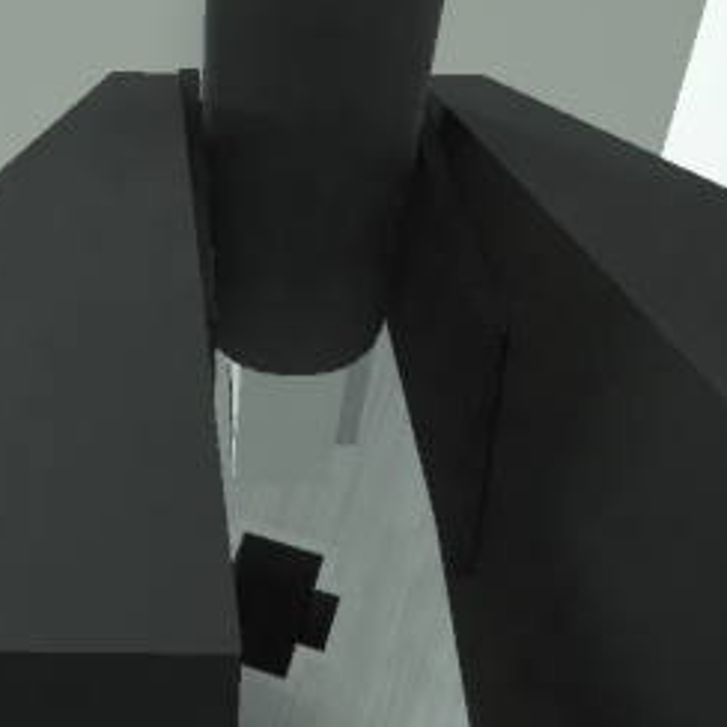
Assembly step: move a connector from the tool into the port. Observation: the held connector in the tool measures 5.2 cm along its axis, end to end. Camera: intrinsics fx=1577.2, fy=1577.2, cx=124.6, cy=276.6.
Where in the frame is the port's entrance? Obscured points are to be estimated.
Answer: (264, 602)
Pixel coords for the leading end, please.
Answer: (276, 416)
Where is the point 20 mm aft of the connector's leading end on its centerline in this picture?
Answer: (294, 240)
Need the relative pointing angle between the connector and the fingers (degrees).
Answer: 67
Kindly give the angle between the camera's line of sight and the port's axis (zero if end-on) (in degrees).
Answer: 31
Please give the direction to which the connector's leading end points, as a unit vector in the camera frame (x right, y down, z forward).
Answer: [0.02, 0.61, 0.79]
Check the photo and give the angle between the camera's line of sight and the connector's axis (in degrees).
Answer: 33
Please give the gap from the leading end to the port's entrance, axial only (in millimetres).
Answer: 21.6
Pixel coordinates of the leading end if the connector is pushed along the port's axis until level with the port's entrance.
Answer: (253, 576)
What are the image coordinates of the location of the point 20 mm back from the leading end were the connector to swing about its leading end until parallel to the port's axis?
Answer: (304, 221)
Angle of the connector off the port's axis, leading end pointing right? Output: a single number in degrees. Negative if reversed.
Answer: 1
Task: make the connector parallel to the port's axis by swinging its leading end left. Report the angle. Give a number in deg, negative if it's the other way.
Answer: 1
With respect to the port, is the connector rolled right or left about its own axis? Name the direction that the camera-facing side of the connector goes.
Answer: right
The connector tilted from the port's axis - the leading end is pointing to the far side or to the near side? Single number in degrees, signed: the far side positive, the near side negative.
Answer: 5
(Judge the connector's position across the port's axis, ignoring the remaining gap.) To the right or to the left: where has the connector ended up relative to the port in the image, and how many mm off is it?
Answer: To the left, 1.2 mm
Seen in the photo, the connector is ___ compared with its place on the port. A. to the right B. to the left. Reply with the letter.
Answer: B
